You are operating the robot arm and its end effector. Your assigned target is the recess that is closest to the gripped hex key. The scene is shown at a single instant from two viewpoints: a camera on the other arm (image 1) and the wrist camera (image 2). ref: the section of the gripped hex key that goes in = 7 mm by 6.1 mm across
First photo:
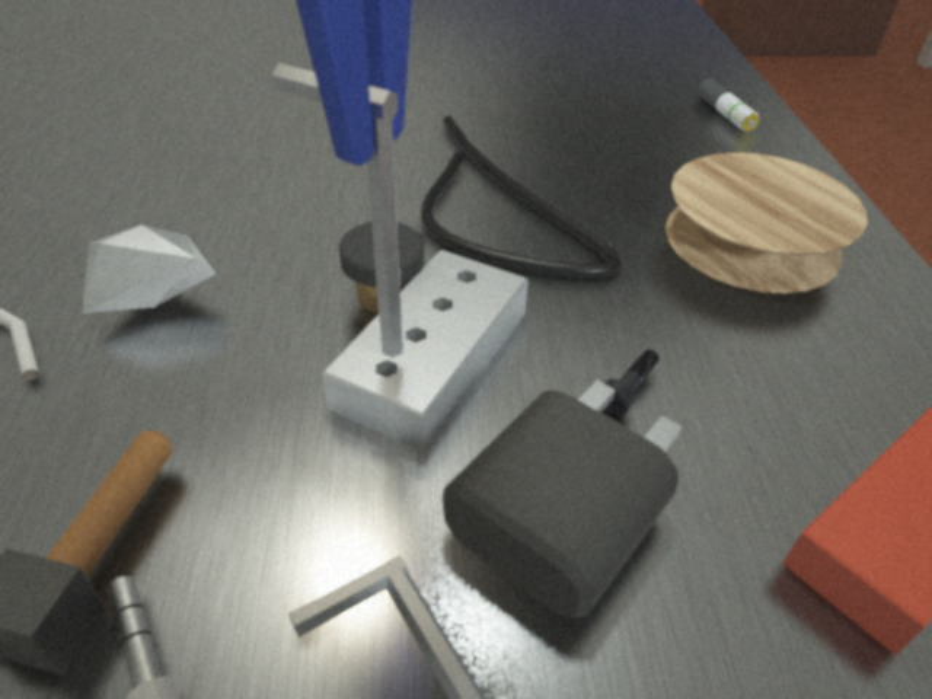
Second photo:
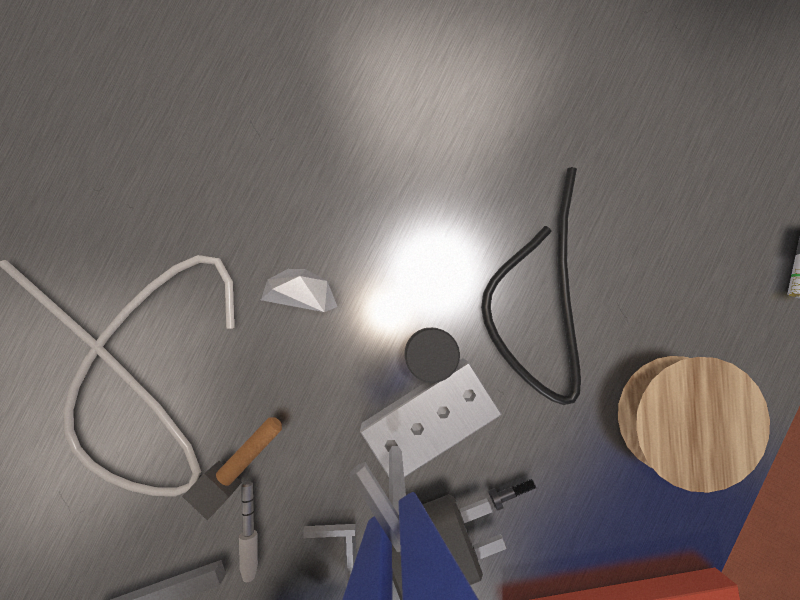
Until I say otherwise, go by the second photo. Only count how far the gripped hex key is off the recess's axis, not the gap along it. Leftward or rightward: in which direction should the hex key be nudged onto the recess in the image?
Leftward

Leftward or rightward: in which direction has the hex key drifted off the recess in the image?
Rightward
